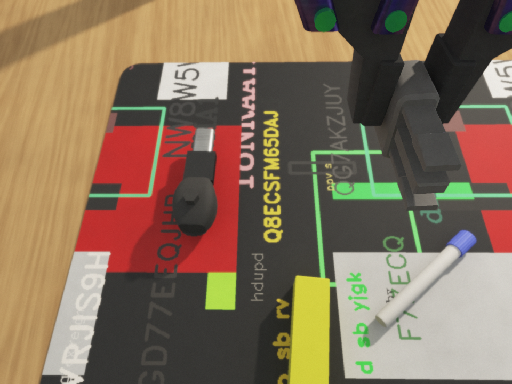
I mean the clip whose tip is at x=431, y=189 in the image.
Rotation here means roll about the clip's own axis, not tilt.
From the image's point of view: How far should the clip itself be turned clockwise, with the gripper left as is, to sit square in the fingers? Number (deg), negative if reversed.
5
